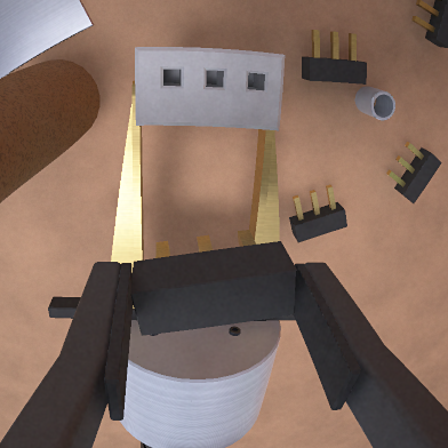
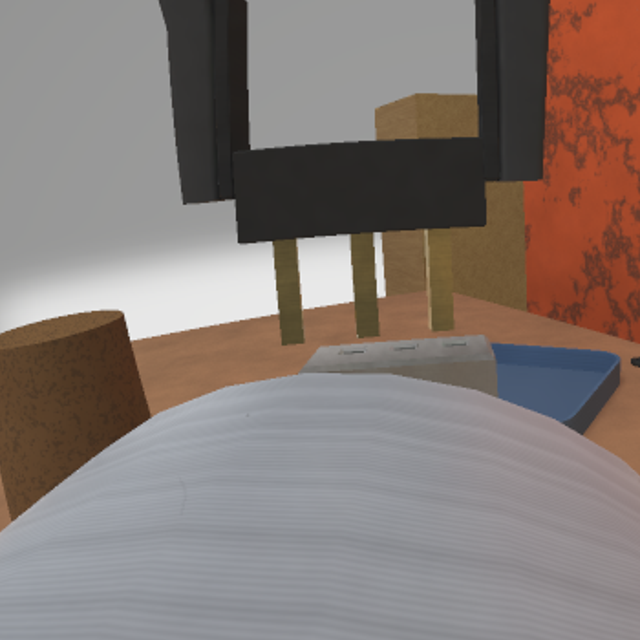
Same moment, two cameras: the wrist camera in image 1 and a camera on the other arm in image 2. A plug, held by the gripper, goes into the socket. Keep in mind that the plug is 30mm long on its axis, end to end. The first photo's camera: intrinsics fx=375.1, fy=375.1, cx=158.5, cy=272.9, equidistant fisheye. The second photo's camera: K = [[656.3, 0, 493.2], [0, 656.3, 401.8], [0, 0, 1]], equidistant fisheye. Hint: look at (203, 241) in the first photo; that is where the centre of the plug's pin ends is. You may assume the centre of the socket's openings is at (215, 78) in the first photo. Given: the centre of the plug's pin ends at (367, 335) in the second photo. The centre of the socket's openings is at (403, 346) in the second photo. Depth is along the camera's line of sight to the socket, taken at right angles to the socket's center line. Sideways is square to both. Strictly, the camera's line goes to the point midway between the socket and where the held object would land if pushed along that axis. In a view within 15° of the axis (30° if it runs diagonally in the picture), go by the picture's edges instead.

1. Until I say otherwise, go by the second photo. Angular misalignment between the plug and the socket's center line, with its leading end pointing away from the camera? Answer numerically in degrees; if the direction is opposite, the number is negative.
1

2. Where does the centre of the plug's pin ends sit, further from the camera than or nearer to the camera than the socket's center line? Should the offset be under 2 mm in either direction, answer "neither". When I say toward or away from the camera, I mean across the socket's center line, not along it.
Nearer

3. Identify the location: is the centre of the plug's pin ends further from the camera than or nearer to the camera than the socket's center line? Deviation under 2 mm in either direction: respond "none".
Nearer

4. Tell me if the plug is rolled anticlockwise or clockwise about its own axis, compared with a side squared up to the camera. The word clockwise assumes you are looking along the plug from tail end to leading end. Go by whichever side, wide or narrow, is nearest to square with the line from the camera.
Anticlockwise

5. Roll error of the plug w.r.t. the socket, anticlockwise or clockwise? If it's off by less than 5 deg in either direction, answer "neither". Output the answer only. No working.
Anticlockwise

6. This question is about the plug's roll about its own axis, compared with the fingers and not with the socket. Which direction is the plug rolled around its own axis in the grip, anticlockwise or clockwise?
Anticlockwise

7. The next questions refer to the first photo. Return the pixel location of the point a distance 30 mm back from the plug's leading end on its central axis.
(216, 304)

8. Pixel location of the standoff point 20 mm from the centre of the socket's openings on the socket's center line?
(225, 82)

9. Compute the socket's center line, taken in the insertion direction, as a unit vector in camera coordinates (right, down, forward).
[0.02, -0.53, 0.85]

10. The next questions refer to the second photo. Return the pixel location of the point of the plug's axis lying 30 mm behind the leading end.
(357, 146)

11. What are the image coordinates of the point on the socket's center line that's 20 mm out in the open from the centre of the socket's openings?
(397, 260)

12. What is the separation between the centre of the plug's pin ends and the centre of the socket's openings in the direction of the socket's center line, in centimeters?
1.18 cm

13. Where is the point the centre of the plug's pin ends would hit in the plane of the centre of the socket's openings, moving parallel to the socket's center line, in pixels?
(374, 405)

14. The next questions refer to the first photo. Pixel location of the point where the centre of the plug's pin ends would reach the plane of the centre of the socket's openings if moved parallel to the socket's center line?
(200, 224)

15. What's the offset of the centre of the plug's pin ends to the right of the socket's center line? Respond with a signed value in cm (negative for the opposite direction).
-2.10

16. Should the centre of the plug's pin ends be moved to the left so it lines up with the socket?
No
